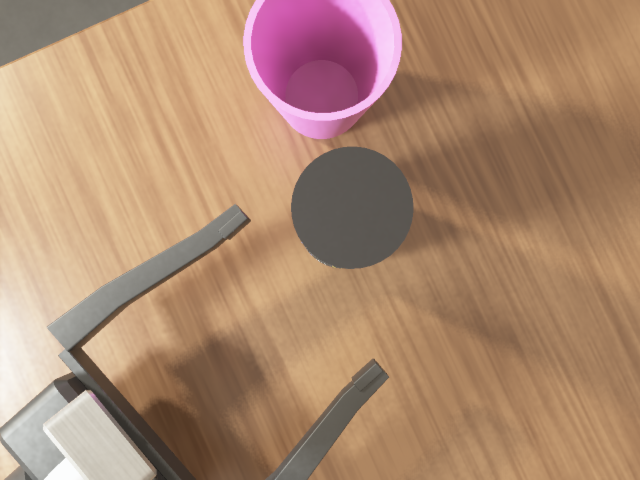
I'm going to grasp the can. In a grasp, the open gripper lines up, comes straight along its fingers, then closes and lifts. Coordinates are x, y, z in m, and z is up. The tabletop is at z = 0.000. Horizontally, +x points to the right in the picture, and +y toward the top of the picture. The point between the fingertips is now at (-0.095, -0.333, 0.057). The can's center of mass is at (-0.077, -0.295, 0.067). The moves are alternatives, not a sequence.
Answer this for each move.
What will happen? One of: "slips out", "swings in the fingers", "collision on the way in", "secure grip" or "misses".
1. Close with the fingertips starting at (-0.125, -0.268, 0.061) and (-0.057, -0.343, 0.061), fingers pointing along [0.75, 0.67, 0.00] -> slips out
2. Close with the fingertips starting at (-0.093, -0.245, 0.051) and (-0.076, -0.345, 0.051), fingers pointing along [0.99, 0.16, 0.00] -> collision on the way in
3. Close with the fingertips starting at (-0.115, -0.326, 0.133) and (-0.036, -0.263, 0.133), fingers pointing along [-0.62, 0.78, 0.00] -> secure grip
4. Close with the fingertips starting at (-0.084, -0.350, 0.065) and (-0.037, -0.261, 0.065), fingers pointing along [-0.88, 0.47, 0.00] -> slips out
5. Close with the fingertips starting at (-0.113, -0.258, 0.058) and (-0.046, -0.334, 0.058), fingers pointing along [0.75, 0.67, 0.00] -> secure grip
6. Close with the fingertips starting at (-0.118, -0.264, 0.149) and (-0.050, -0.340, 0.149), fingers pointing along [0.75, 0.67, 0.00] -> misses
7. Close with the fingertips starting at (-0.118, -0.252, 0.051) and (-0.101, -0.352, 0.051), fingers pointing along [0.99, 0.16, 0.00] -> misses
